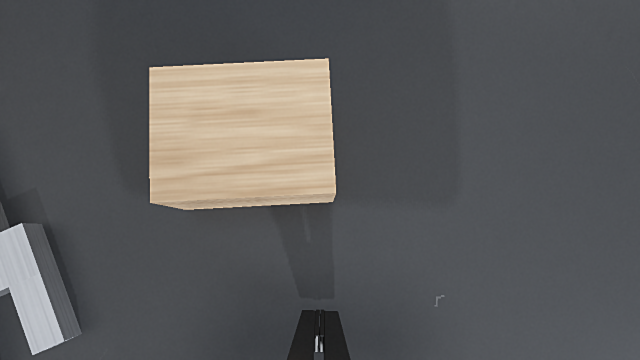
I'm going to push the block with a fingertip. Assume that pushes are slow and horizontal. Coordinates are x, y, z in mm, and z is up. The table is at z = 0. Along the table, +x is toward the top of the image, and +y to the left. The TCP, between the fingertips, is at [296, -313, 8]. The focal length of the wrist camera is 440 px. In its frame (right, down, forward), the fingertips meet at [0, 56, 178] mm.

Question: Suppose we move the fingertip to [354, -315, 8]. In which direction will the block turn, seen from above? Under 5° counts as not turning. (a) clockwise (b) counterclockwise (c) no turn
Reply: b
